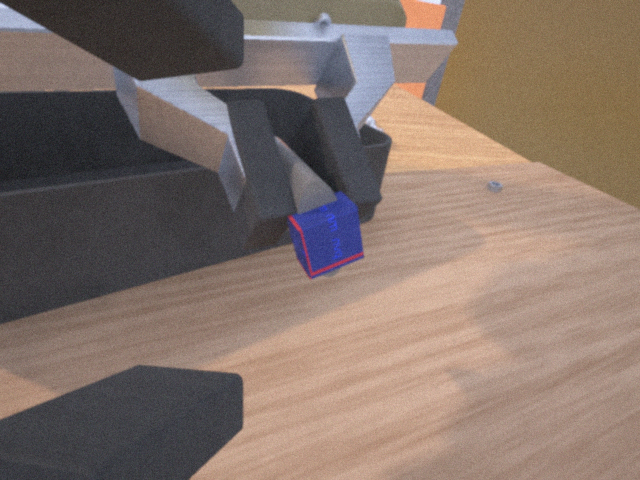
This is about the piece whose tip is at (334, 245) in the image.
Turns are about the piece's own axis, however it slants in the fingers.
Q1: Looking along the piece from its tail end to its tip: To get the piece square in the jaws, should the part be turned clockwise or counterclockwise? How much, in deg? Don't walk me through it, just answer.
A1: 15.0 deg counterclockwise

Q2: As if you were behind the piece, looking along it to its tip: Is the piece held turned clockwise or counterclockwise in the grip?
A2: Clockwise

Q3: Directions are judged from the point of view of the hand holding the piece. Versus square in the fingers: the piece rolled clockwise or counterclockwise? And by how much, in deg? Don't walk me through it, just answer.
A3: 15.0 deg clockwise
